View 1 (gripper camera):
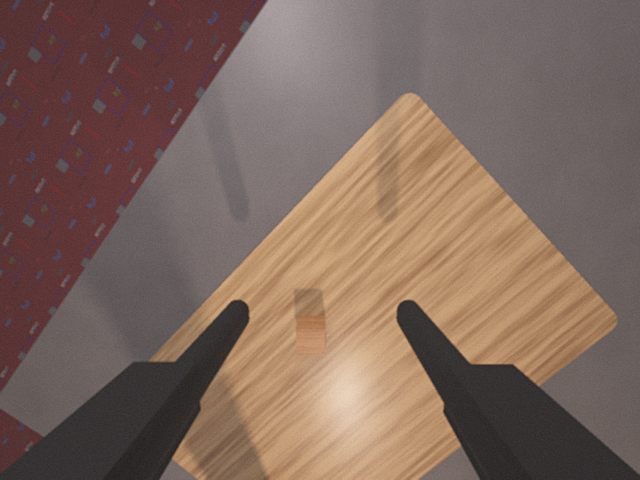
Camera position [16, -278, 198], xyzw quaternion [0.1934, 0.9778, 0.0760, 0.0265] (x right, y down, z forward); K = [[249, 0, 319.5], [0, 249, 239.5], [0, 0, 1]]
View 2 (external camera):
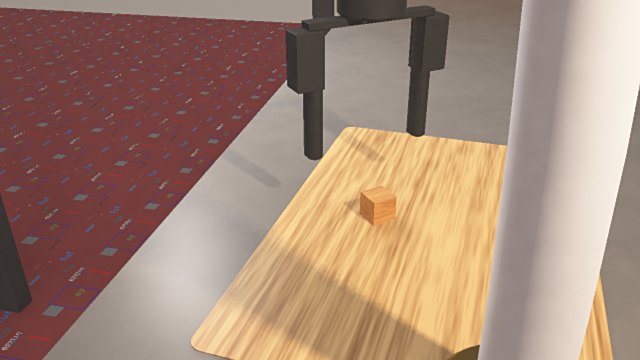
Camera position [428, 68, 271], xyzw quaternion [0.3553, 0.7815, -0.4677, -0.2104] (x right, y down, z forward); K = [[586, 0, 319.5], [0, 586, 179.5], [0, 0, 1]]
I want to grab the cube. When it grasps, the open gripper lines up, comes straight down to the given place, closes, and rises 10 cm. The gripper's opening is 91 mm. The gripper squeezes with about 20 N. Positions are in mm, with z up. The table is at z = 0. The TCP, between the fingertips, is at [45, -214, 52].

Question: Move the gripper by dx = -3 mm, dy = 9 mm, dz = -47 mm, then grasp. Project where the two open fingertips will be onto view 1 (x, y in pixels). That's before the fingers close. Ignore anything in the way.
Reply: [274, 295] and [386, 295]

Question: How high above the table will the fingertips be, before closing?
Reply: 5 mm

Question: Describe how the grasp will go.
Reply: The fingers miss it, and close on air.
